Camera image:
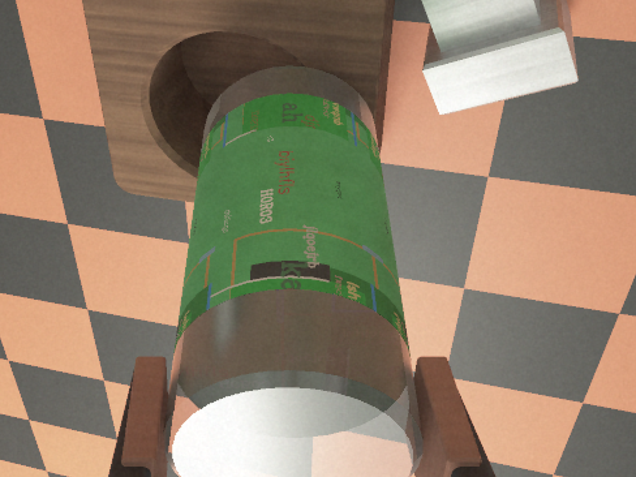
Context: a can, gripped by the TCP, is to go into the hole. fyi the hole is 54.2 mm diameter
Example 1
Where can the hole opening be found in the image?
(233, 116)
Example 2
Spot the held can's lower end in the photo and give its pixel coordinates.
(289, 135)
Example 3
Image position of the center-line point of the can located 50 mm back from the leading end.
(290, 260)
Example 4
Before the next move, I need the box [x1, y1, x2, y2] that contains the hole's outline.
[146, 35, 323, 187]
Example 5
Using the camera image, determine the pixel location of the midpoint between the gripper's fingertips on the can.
(289, 396)
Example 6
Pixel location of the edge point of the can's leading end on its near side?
(315, 72)
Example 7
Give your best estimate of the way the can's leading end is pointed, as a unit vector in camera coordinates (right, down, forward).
[0.06, -0.63, 0.77]
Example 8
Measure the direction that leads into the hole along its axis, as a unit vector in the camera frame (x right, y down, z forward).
[0.26, -0.62, 0.74]
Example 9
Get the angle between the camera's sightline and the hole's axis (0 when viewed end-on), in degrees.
38°
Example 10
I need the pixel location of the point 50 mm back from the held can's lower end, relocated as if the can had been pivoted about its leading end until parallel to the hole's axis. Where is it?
(245, 257)
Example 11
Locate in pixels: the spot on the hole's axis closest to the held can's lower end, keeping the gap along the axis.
(227, 129)
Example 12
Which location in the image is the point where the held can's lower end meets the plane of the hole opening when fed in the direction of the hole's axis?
(293, 122)
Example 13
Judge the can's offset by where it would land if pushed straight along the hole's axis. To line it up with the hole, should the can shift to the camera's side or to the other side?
the other side
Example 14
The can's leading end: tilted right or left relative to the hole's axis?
left
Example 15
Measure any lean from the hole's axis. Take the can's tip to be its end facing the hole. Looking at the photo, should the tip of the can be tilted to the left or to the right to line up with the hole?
To the right.
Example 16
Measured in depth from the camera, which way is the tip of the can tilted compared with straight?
Away from the camera
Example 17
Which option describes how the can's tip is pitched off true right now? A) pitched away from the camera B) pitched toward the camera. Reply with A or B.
A
